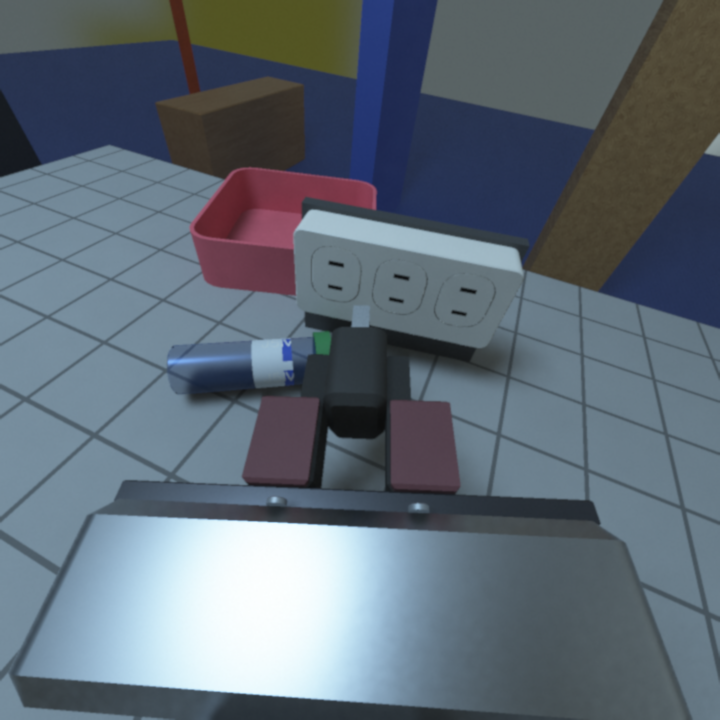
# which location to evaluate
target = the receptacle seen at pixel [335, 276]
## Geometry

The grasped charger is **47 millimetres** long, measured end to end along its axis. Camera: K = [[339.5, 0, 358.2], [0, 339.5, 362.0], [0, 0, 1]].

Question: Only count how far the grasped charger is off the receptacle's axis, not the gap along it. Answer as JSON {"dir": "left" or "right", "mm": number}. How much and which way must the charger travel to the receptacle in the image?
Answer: {"dir": "left", "mm": 16.7}
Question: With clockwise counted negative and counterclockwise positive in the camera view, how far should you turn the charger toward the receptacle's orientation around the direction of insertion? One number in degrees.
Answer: -7°
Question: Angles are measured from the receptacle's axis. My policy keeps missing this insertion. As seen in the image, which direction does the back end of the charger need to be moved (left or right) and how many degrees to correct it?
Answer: Left, 10 degrees
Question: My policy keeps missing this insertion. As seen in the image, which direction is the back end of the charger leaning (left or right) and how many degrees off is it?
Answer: Right, 10 degrees
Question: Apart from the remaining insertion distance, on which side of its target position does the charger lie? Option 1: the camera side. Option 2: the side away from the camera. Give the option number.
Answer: 1
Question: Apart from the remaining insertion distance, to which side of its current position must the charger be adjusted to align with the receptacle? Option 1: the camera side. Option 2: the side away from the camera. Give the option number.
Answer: 2
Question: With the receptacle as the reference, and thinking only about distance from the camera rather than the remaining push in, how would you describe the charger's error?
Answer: Closer to the camera than the target
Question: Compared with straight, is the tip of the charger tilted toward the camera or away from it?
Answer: The tip is tilted 3° toward the camera.
